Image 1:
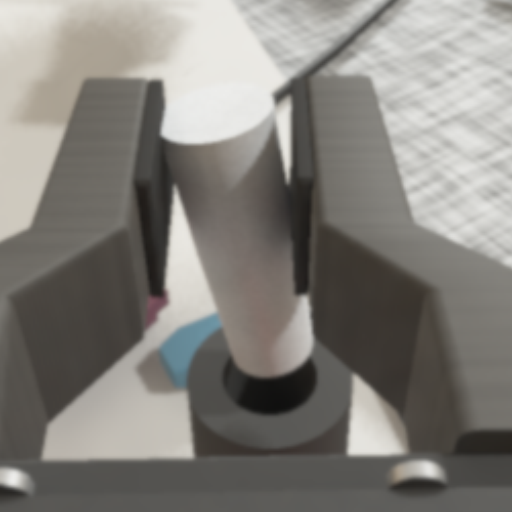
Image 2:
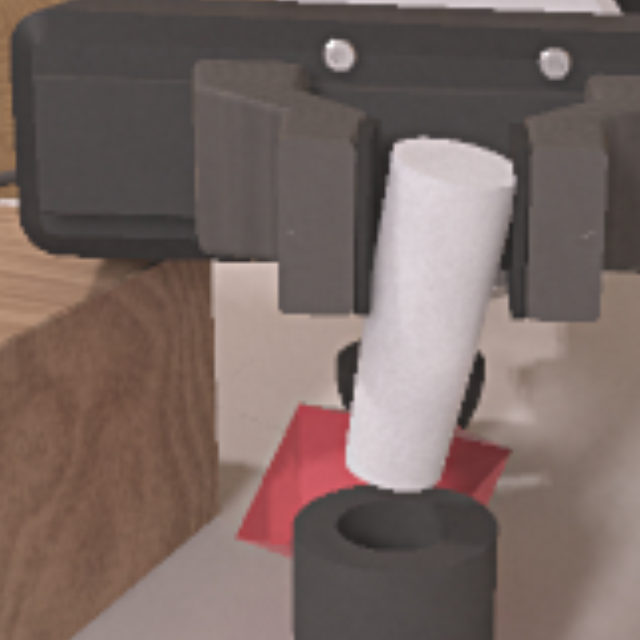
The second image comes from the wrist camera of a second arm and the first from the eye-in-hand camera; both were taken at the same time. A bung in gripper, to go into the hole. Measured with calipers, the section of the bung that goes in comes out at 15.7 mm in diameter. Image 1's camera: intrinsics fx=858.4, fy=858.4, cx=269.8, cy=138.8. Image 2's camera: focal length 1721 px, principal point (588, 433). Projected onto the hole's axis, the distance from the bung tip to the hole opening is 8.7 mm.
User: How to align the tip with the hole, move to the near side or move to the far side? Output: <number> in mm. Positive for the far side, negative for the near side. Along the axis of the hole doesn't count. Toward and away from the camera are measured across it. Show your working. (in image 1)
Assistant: Image 1: tip at (272, 345), hole at (270, 375)
Image 2: tip at (393, 465), hole at (395, 524)
Let g be the gap along the axis, d the offset away from image 1's camera, and s the offset to the right in image 1
s ≈ 0.5 mm
In image 1 it looks 4.8 mm out along the axis: 0.63 g + 0.77 d = 4.8
In image 2 it looks 8.2 mm out along the axis: 0.9 g - 0.44 d + 0.02 s = 8.2
Solving: g = 8.7 mm, d = -0.9 mm
Final answer: +0.9
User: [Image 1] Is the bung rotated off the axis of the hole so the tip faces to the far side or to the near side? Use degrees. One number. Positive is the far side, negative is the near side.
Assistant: -5
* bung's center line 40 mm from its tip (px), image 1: (222, 141)
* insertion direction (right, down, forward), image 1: [0.01, 0.82, 0.58]
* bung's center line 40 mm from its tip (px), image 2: (449, 198)
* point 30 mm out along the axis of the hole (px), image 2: (398, 322)
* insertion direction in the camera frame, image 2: [-0.05, 0.92, 0.39]
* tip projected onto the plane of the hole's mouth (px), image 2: (392, 521)
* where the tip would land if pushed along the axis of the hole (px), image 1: (272, 380)
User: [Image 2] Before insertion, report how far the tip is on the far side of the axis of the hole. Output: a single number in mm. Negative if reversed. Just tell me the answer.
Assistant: +1.0
